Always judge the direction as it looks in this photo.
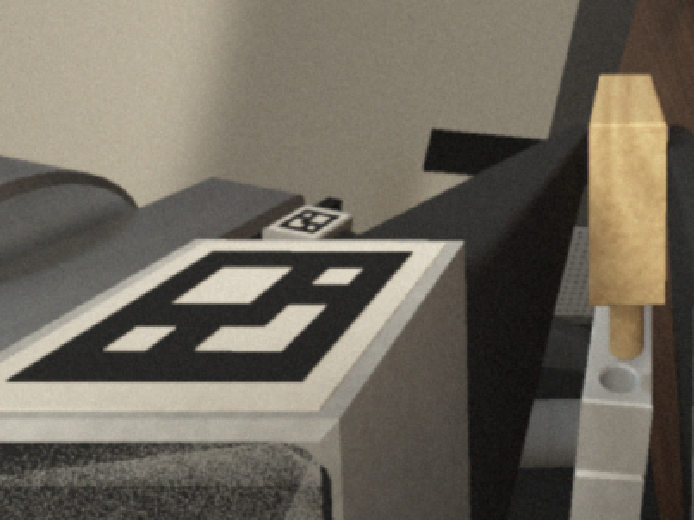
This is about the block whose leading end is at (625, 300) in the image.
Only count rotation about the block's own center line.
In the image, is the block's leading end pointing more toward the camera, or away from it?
Away
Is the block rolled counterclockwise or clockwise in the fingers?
Counterclockwise
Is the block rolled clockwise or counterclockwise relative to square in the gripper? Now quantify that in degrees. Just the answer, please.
3° counterclockwise
